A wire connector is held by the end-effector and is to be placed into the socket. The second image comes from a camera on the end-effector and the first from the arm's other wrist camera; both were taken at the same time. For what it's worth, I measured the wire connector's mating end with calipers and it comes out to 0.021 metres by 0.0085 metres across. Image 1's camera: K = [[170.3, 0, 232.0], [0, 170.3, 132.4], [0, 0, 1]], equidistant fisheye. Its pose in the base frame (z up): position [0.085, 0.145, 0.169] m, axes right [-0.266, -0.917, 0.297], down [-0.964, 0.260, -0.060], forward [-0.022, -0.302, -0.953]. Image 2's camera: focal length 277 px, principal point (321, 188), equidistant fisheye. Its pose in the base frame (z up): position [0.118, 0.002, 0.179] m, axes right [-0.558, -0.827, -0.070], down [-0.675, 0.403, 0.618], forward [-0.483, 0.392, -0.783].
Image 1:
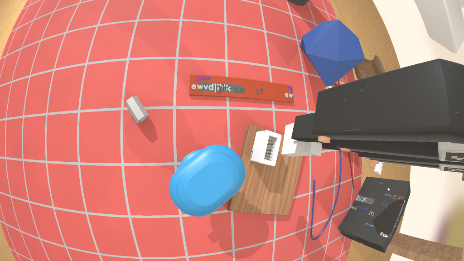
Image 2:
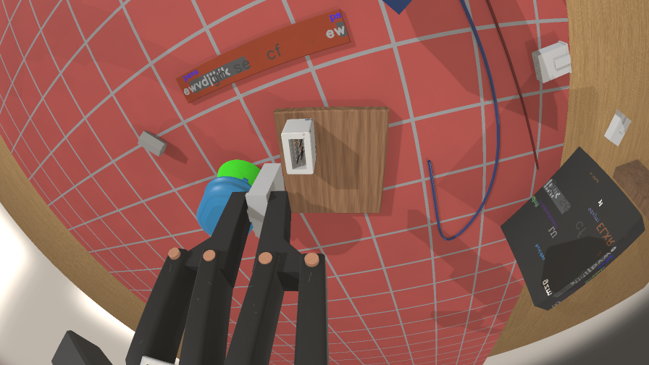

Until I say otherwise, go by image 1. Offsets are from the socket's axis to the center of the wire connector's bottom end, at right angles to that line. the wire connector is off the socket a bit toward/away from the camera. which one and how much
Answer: toward, 5 mm
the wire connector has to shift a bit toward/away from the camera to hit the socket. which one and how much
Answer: away, 5 mm
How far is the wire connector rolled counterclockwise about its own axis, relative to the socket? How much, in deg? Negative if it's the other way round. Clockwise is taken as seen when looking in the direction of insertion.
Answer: 0.2
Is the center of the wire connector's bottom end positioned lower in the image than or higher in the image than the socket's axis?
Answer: higher
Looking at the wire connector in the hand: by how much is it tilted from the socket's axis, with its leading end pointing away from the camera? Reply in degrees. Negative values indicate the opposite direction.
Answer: -0.6
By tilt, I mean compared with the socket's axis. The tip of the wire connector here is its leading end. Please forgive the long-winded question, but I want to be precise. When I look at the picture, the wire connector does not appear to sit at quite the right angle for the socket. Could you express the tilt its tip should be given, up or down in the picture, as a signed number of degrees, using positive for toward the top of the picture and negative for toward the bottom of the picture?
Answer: +5.3°
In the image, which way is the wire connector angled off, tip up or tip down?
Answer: Tip down
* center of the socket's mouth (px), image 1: (271, 148)
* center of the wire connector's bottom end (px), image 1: (288, 141)
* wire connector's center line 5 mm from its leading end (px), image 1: (292, 140)
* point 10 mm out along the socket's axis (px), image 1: (276, 148)
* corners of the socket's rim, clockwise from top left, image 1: (269, 135), (277, 138), (272, 161), (263, 159)
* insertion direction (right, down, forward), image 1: [-0.30, 0.06, 0.95]
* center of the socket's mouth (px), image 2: (297, 154)
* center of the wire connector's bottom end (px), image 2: (275, 181)
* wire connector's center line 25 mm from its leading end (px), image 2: (263, 210)
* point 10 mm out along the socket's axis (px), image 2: (295, 163)
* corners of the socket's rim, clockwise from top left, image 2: (288, 139), (303, 138), (306, 169), (292, 169)
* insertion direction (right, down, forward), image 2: [0.07, -0.62, 0.78]
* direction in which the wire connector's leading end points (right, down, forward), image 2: [0.09, -0.54, 0.84]
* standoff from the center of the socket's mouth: 33 mm
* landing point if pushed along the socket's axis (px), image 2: (286, 148)
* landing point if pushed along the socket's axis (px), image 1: (266, 141)
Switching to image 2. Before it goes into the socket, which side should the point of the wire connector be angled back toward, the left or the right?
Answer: It should be angled back toward the left.
